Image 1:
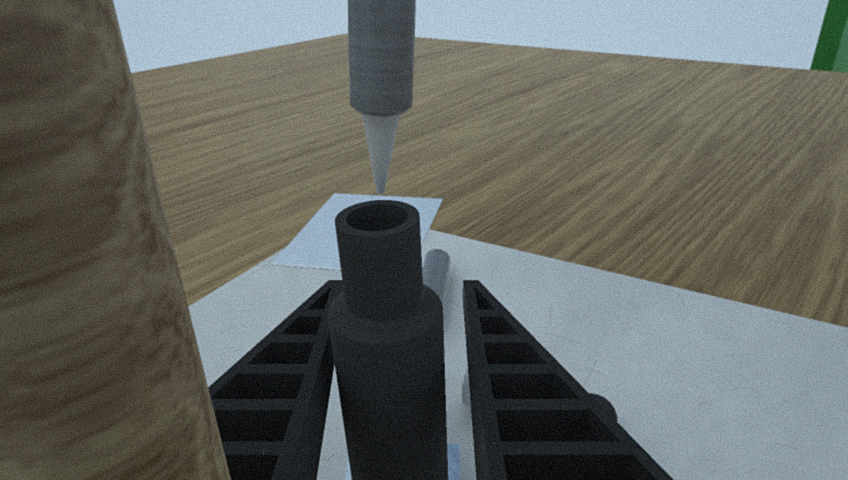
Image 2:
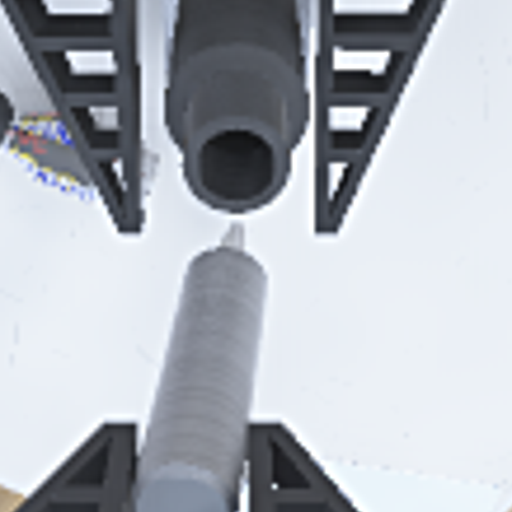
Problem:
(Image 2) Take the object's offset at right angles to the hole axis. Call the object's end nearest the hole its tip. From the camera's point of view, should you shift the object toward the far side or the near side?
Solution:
The near side
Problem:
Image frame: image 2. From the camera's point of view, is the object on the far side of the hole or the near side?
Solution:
The far side
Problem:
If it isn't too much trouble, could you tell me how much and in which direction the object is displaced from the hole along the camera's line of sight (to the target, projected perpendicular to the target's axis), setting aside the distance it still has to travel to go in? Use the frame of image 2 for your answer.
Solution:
10.1 mm away from the camera
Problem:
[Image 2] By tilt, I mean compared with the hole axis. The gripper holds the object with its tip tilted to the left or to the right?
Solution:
The tip is tilted to the right.
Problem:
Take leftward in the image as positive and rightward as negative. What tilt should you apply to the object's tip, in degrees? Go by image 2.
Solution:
5°
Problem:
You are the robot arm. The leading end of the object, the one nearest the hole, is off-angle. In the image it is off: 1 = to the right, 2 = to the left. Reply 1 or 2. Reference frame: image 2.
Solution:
1
